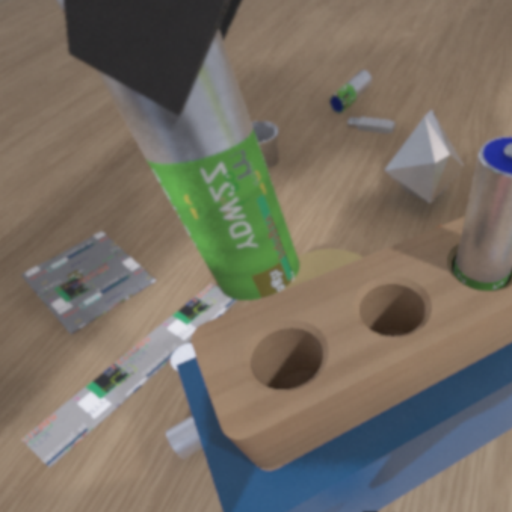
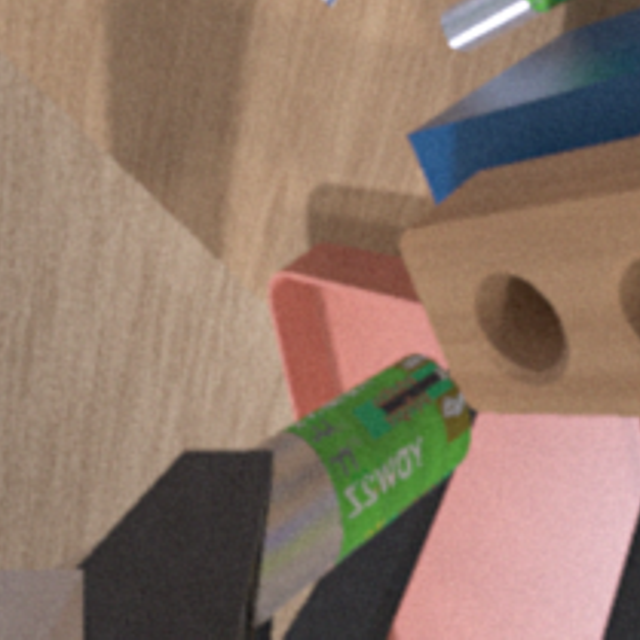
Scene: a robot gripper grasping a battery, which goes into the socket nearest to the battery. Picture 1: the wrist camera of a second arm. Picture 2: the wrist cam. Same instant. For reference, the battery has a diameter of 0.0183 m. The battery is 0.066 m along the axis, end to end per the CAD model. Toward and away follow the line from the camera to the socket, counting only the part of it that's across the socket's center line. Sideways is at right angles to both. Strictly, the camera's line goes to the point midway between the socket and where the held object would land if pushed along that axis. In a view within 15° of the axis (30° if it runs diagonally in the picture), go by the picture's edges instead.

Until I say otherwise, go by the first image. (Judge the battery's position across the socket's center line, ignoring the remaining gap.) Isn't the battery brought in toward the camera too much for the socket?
No

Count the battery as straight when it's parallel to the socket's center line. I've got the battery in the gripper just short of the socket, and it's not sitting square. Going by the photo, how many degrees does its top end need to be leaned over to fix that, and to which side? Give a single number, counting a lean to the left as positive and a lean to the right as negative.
-2.3°

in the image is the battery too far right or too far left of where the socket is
too far right

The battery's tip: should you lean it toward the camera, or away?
away

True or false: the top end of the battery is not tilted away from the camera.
False

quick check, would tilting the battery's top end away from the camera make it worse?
yes
